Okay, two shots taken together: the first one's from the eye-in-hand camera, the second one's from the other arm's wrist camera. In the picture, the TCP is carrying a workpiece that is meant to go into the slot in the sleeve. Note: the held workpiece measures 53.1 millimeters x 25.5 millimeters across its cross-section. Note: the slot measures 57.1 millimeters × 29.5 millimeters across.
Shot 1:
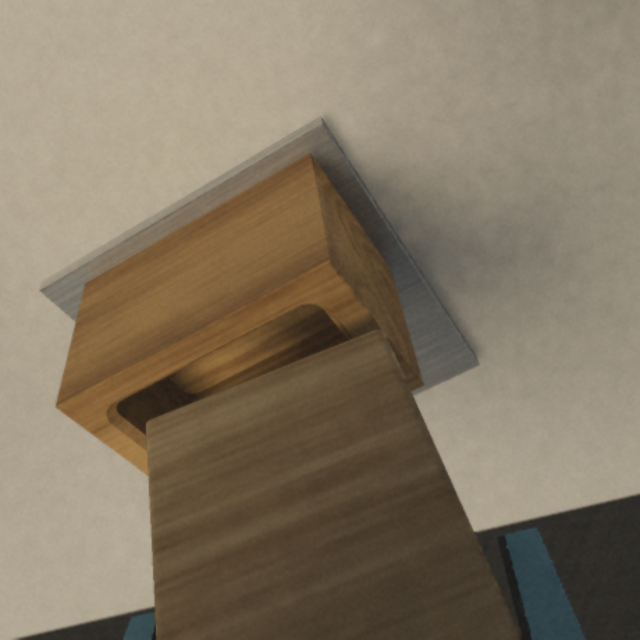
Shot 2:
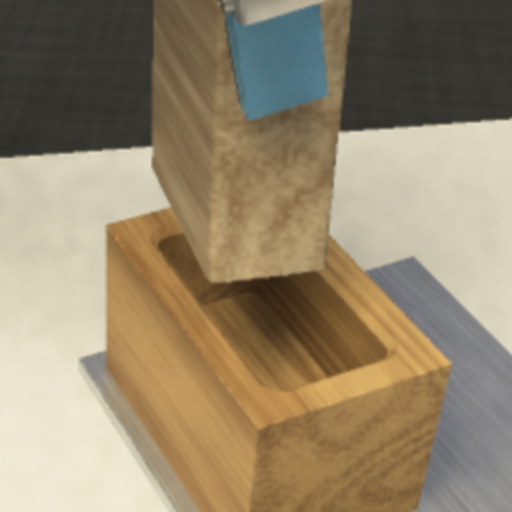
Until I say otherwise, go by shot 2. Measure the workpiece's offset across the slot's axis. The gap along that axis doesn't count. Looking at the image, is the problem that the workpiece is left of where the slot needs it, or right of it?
It's left of it.
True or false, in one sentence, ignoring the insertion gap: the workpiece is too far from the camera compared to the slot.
True, it is too far from the camera.
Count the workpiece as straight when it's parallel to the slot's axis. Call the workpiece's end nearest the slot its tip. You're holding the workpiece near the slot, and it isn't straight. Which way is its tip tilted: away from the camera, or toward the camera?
toward
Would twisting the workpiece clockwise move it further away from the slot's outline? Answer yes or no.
Yes
